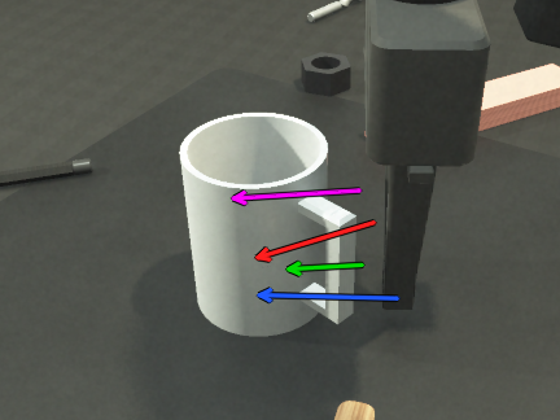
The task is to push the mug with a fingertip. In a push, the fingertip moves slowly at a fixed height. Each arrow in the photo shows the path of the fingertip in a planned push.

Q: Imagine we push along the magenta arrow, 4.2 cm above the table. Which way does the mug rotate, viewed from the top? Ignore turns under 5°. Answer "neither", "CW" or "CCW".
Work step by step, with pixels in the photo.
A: The push goes from (359, 190) to (234, 198).
In the photo, it goes mostly left.
The center of mass is at (266, 238).
The push's line passes above the center of mass.
Pushing left, above the center of mass, turns it counterclockwise.
Answer: CCW
